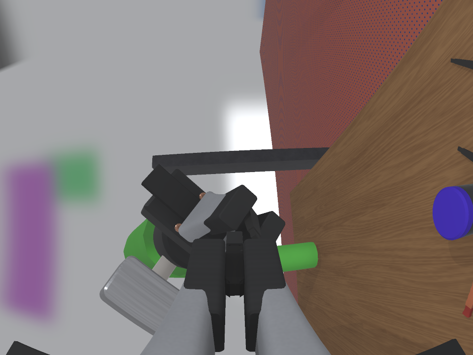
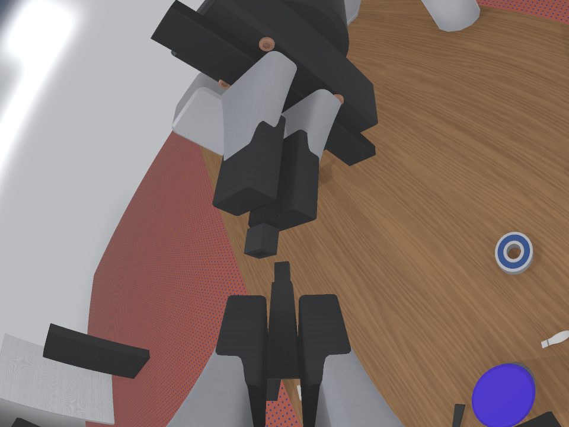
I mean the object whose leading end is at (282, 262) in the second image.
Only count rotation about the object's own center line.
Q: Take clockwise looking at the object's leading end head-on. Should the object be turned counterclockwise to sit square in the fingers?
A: yes
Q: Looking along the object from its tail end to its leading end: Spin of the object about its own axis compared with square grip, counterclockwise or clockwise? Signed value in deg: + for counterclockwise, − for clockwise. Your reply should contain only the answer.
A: 12
